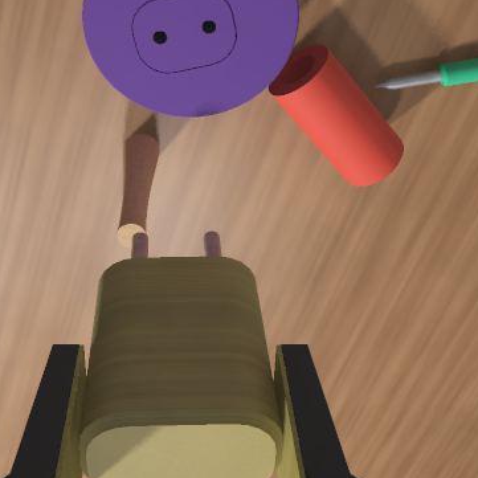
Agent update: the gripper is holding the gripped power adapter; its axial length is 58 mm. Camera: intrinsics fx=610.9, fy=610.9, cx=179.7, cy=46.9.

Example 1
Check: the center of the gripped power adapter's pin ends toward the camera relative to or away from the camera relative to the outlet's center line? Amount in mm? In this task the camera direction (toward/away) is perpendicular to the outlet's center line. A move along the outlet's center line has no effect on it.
27 mm away
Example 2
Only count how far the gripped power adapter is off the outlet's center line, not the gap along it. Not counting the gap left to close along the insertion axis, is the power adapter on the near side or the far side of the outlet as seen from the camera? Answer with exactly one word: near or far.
far
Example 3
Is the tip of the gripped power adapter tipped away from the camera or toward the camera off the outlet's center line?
toward
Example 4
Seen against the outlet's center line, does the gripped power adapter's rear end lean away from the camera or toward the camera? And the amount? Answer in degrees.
4° away
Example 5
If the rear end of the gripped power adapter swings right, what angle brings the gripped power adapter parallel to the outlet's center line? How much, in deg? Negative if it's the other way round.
-1
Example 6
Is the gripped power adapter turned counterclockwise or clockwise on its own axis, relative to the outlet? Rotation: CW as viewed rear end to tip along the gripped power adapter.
clockwise
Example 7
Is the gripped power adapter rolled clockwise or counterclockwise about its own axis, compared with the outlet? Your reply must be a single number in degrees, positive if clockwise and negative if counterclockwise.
13
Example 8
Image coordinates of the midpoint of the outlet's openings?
(184, 32)
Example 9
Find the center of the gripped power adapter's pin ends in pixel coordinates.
(175, 236)
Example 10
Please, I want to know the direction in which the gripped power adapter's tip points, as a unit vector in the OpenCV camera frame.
[-0.02, -0.43, 0.90]
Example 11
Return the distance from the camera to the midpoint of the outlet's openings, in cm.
23.2 cm
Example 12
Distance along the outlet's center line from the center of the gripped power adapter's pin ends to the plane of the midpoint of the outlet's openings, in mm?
84 mm
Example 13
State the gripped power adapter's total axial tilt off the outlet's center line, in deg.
4
